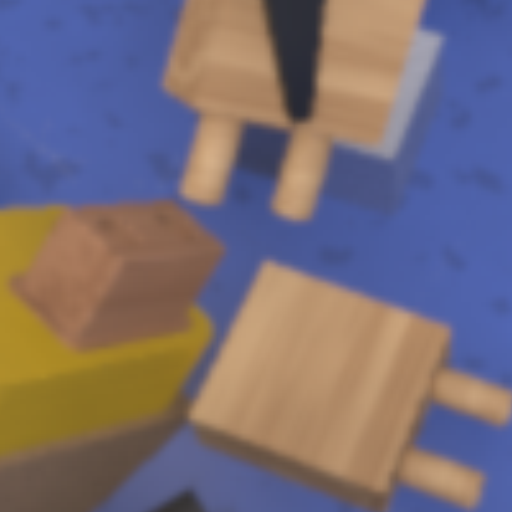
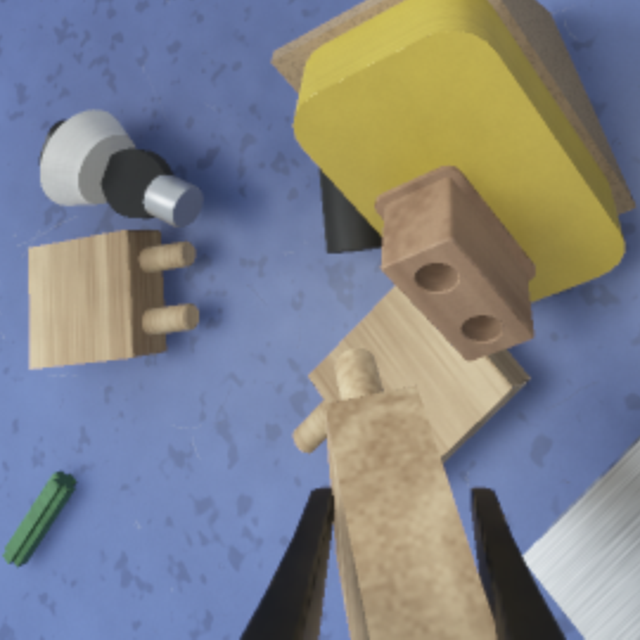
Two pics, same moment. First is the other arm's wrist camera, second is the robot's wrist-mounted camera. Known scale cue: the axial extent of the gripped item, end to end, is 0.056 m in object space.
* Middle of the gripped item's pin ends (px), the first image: (245, 207)
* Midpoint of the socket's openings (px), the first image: (149, 228)
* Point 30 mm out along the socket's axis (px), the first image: (231, 93)
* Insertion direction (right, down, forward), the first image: [-0.52, 0.82, 0.26]
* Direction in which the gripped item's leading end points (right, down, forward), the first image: [-0.28, 0.95, 0.12]
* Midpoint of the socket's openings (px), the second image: (460, 304)
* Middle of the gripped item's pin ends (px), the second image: (356, 398)
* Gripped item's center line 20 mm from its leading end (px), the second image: (379, 494)
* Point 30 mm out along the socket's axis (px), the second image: (465, 449)
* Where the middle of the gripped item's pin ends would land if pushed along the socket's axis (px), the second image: (363, 313)
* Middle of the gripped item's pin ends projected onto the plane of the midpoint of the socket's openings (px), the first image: (192, 293)
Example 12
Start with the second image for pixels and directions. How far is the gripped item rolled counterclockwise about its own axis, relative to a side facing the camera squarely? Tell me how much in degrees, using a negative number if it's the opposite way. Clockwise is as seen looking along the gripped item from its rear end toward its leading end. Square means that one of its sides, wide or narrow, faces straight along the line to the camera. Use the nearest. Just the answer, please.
-7
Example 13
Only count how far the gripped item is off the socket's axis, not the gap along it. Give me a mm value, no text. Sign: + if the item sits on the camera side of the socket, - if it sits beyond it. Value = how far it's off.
-3
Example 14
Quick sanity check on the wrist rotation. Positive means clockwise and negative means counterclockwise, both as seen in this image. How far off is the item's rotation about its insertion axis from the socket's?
33°
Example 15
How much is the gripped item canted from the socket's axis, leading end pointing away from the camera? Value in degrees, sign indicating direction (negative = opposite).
9
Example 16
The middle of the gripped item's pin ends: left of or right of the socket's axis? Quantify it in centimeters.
1.9 cm left
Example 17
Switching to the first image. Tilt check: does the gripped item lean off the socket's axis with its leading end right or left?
Right
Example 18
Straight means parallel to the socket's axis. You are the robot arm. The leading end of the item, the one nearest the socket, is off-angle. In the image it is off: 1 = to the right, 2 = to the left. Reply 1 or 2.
1
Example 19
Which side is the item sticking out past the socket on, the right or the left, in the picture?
right
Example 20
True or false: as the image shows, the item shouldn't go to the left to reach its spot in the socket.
False
